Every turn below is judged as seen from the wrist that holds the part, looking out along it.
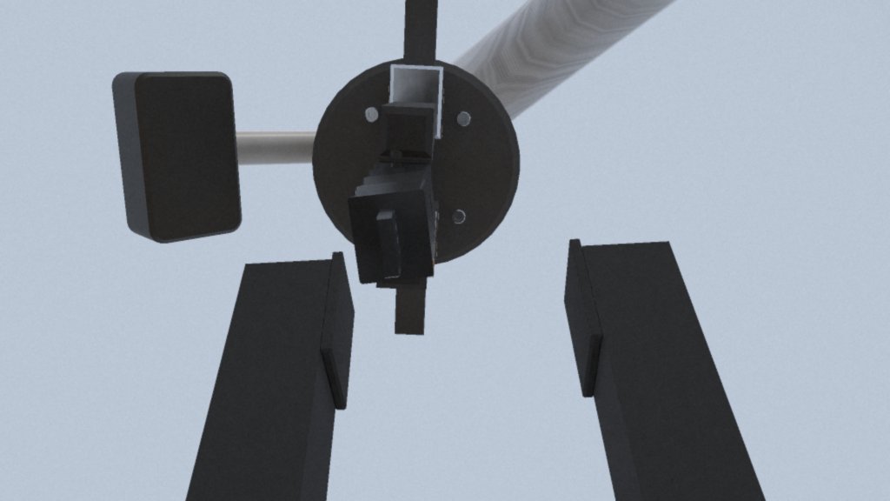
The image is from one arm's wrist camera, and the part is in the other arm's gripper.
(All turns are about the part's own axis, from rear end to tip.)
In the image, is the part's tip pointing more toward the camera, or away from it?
Toward
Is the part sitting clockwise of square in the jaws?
Yes
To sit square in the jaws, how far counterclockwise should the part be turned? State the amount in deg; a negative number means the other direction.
9.1
